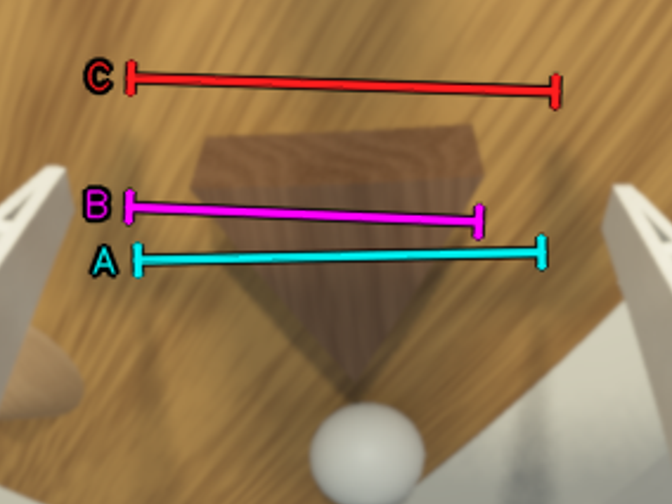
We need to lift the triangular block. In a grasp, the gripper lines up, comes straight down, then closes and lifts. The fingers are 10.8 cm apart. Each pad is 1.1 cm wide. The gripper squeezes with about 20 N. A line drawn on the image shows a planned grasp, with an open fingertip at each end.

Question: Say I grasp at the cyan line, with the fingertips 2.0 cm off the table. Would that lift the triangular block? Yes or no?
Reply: Yes
